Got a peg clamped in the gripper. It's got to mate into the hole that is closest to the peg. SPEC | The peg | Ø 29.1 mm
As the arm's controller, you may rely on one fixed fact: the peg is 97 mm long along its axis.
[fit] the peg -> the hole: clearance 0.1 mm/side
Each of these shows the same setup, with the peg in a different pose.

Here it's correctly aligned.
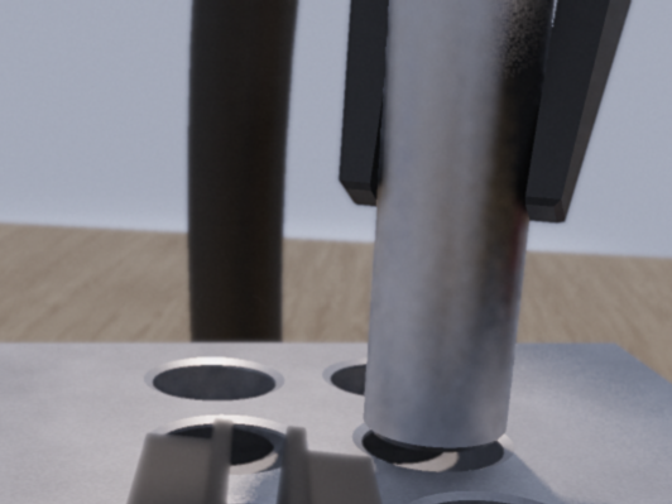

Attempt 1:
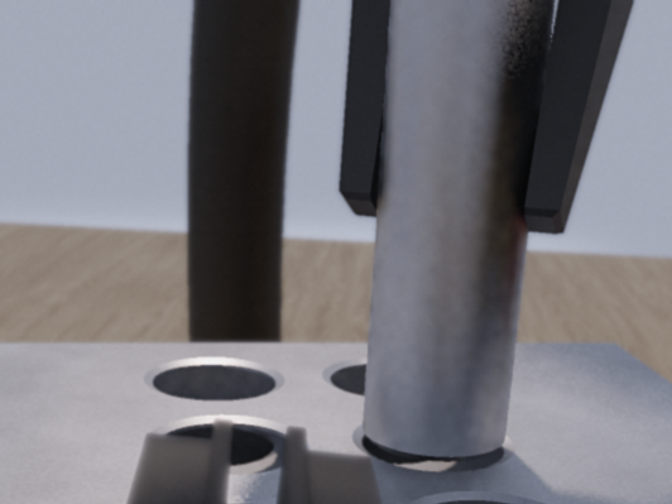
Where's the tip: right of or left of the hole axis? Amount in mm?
0.0 mm
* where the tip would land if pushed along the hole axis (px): (432, 440)
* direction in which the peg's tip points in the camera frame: [-0.04, 0.93, 0.36]
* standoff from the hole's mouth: 0.3 mm

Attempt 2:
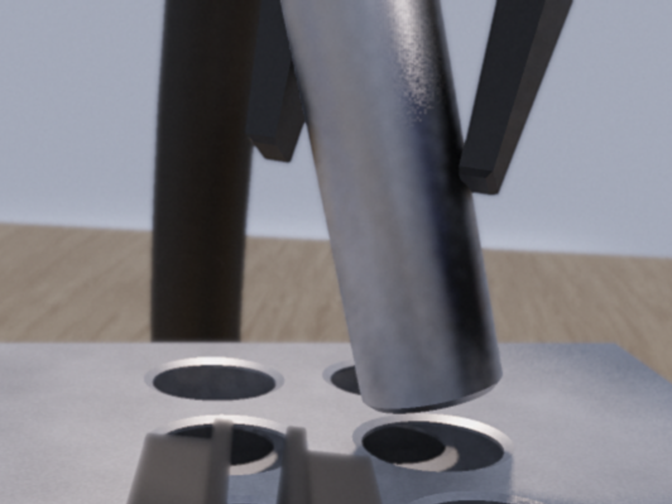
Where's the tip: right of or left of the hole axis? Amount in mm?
0.7 mm left
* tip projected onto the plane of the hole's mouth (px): (429, 435)
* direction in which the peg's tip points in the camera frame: [0.21, 0.94, 0.28]
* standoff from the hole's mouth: 9.1 mm

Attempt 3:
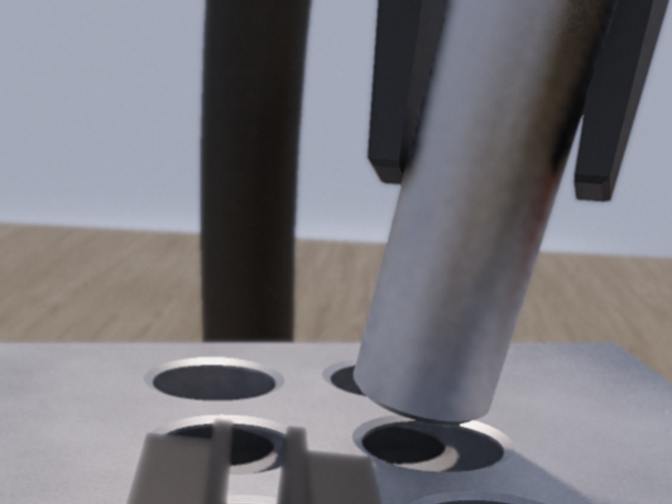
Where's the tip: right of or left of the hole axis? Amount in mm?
3.5 mm left
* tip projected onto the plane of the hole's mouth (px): (416, 430)
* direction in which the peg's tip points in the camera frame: [-0.20, 0.88, 0.44]
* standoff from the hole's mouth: 7.4 mm

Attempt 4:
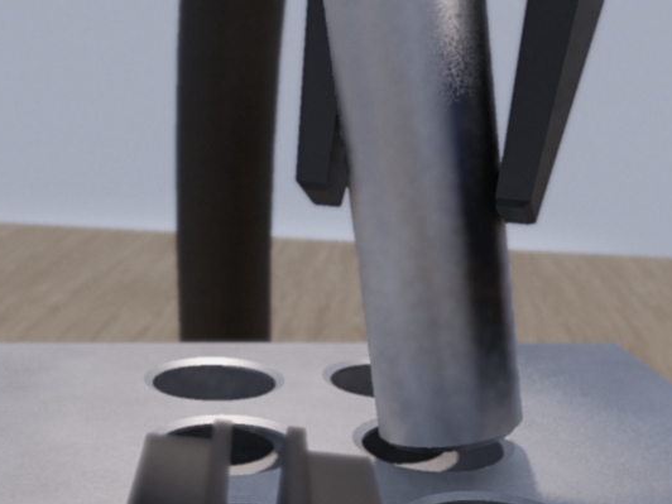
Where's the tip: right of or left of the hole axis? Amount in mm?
3.5 mm right
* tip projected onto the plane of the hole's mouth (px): (449, 443)
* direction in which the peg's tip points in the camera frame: [0.15, 0.94, 0.31]
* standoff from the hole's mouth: 2.6 mm

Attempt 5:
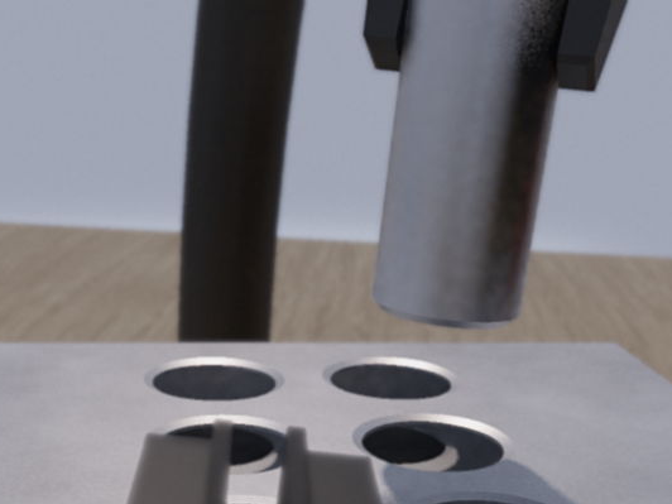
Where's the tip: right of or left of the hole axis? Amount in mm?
0.0 mm
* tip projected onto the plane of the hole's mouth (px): (432, 440)
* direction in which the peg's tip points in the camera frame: [-0.10, 0.94, 0.34]
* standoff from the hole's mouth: 26.9 mm

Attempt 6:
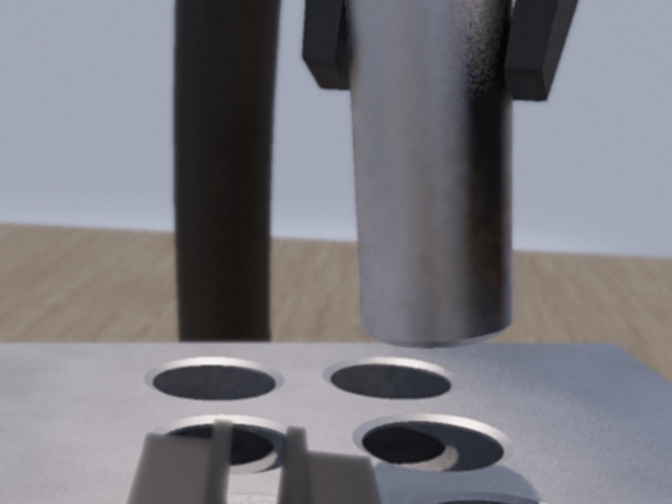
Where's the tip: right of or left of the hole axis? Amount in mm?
1.1 mm left
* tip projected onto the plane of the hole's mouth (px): (426, 447)
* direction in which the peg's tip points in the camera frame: [0.07, 0.93, 0.36]
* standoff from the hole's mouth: 24.4 mm

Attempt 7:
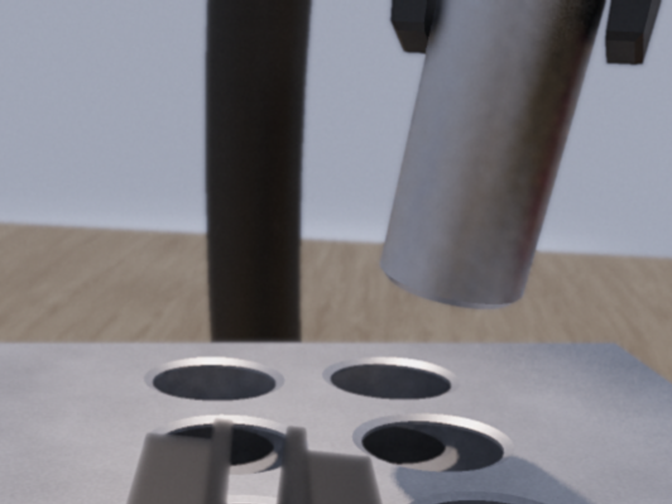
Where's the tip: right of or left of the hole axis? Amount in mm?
0.6 mm right
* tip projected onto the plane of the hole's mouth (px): (436, 433)
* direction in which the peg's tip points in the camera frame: [-0.17, 0.88, 0.44]
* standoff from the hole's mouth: 31.4 mm
